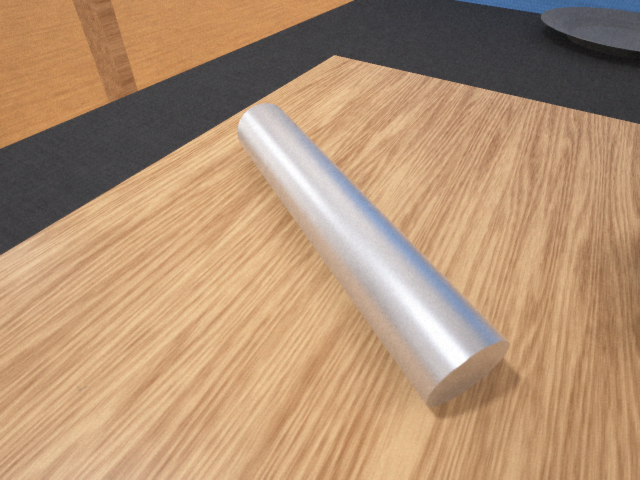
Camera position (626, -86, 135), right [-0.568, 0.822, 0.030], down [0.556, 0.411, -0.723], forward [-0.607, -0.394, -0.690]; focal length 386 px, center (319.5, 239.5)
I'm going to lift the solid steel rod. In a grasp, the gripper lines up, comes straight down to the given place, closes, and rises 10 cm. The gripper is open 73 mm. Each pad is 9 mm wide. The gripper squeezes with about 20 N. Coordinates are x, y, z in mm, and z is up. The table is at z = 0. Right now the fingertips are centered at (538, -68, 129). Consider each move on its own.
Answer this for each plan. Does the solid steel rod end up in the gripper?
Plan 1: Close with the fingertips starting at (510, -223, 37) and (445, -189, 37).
No
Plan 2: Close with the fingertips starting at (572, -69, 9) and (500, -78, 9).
No
